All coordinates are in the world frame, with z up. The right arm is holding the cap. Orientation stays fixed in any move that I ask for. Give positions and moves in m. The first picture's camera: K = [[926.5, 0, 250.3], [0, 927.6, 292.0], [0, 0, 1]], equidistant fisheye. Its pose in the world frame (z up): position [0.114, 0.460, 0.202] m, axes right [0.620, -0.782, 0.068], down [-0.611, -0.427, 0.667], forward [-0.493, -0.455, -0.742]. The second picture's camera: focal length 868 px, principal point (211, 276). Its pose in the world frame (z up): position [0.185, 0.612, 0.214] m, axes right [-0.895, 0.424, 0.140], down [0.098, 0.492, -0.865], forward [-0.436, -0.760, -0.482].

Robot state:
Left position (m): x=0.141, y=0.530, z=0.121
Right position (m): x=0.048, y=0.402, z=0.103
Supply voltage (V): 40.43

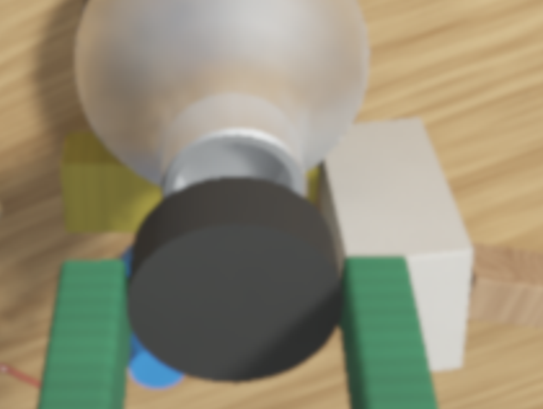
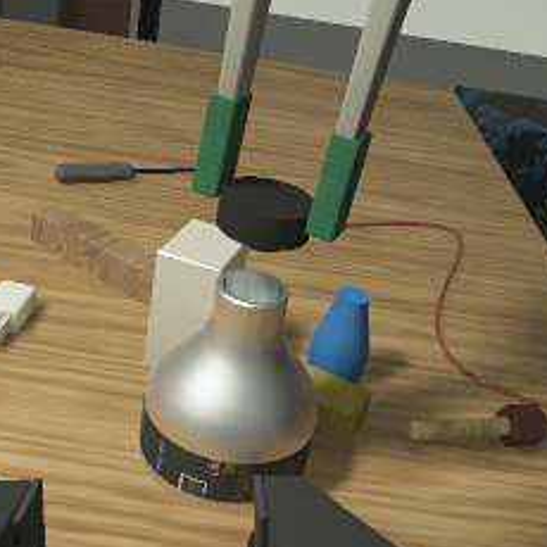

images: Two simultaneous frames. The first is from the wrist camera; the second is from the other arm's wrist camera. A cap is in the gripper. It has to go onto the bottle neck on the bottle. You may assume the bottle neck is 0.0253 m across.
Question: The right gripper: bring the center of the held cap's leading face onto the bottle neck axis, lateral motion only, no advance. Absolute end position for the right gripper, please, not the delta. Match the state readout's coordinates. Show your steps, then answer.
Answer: Now at x=0.048, y=0.402, z=0.103
Move by x=-0.004, y=-0.005, z=0.000
x: 0.048 - 0.004 = 0.044
y: 0.402 - 0.005 = 0.397
z: 0.103 + 0.000 = 0.103
Answer: x=0.044, y=0.397, z=0.103

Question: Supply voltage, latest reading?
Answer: 40.43 V
